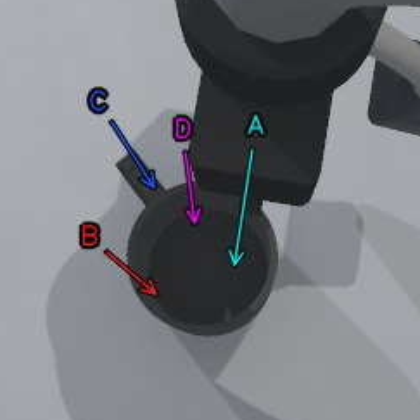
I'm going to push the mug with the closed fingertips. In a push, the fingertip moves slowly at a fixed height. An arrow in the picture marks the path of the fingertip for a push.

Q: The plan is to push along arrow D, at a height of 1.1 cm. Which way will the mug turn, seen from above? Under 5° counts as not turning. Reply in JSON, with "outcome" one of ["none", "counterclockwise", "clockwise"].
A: {"outcome": "none"}
